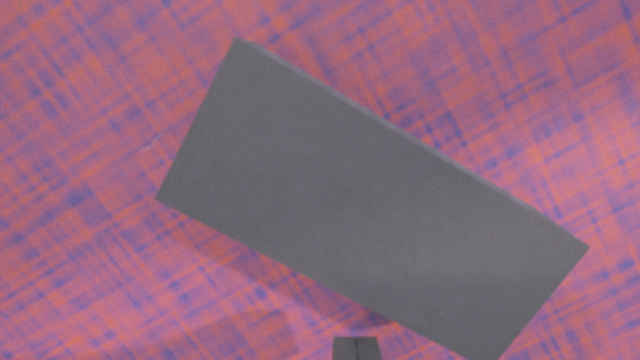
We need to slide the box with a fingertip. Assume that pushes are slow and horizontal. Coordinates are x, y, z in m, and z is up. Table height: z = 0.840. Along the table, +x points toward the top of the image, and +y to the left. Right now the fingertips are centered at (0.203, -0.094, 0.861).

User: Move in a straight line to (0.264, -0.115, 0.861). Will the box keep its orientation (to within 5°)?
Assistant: No

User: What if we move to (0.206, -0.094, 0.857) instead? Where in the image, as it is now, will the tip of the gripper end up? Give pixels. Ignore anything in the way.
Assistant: (353, 339)

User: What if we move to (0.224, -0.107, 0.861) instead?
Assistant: (403, 291)
